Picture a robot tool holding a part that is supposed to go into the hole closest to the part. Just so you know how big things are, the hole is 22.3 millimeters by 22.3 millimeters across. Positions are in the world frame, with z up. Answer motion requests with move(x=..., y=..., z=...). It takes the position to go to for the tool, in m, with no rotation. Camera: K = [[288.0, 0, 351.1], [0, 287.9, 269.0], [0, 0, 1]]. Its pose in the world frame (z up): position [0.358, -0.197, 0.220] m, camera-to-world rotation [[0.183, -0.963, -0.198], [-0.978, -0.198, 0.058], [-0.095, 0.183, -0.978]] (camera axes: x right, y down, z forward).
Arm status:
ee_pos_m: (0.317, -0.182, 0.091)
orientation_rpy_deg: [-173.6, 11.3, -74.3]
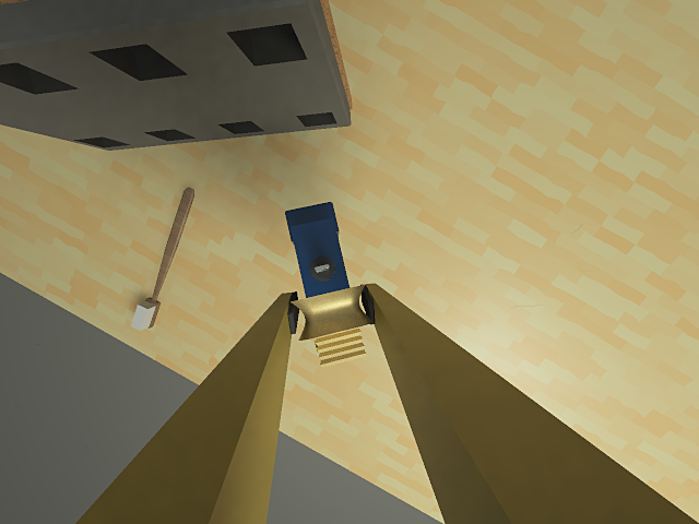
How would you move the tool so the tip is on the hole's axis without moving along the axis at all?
move(x=0.316, y=-0.177, z=0.107)

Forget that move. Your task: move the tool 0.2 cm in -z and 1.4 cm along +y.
move(x=0.317, y=-0.168, z=0.089)
